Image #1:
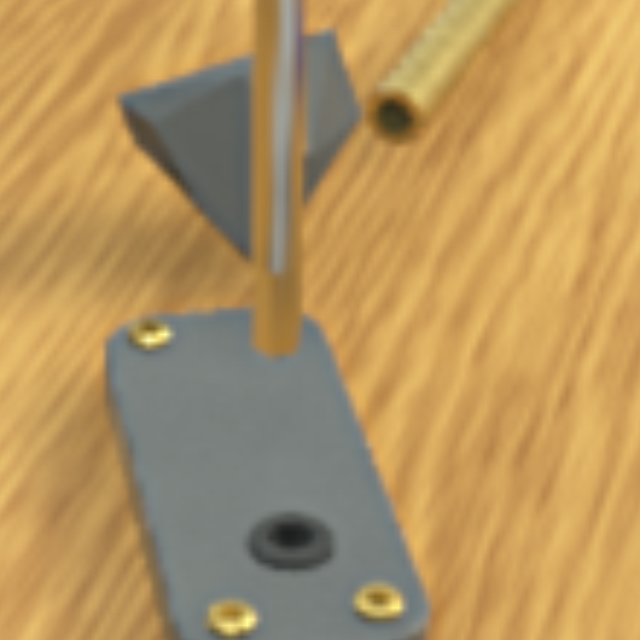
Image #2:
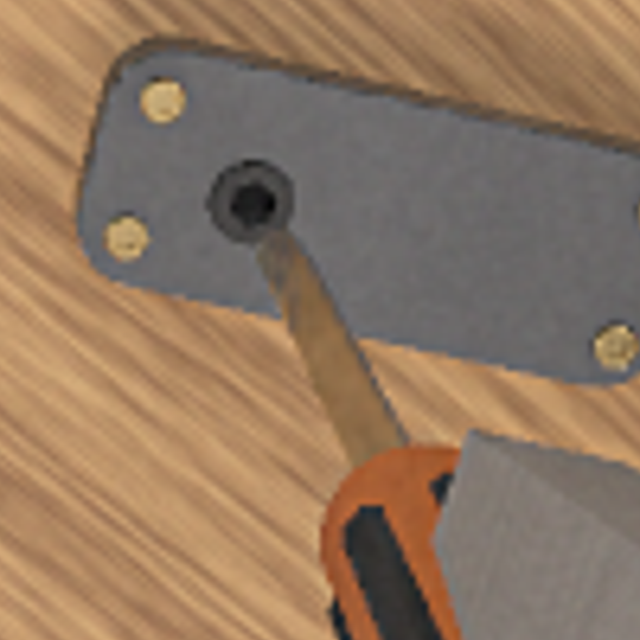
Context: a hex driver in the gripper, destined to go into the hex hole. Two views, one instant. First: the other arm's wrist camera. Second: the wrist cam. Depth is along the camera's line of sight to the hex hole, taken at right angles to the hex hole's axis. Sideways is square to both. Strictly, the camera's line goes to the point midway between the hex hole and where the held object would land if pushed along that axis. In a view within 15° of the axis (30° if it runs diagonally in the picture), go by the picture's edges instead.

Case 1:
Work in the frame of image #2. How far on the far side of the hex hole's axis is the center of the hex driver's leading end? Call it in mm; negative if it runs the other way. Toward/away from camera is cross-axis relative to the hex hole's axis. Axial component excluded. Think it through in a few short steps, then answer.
Image #2: leading end at [279, 249], hex hole at [253, 205]
Image #1: leading end at [277, 347], hex hole at [291, 535]
Let g be the gap along the axis, d the offset away from image #2's camera, and s the offset to the right in image #2
s ≈ 0.4 mm
In image #2 it looks 4.9 mm out along the axis: 0.29 g + 0.96 d = 4.9
In image #1 it looks 18.5 mm out along the axis: 0.81 g + 0.46 d + 0.37 s = 18.5
Solving: g = 23.8 mm, d = -2.1 mm
Answer: -2.1

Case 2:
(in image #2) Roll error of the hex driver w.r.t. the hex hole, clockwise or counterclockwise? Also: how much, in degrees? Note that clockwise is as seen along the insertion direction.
Hard to tell from this view: probably between 13 deg clockwise and 22 deg counterclockwise. A closer look or another angle would help.
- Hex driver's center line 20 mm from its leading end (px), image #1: [278, 169]
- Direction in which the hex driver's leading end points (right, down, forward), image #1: [0.01, 0.85, 0.52]
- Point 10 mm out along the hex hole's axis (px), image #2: [265, 231]
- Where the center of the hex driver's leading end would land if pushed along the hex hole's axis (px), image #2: [248, 185]
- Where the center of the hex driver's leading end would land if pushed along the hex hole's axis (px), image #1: [275, 543]
